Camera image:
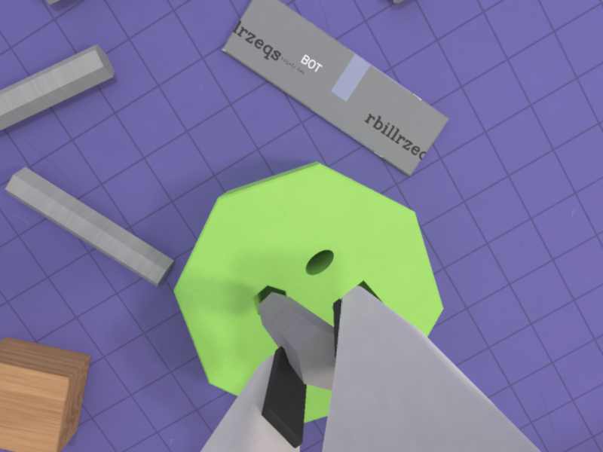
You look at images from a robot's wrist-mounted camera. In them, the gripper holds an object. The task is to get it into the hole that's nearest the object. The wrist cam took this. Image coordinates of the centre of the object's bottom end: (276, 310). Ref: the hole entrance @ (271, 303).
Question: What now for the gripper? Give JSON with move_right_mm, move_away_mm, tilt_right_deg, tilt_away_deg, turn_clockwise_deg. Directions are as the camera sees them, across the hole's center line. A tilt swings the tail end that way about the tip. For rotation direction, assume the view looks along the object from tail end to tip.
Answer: {"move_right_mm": -2.4, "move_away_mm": 2.6, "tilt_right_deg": -10, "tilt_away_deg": 11, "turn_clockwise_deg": 1}
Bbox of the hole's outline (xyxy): [254, 286, 288, 320]
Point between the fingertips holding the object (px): (320, 338)
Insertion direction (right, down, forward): [-0.01, -0.16, 0.99]
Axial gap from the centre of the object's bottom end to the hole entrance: 16.4 mm
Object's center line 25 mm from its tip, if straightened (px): (273, 334)
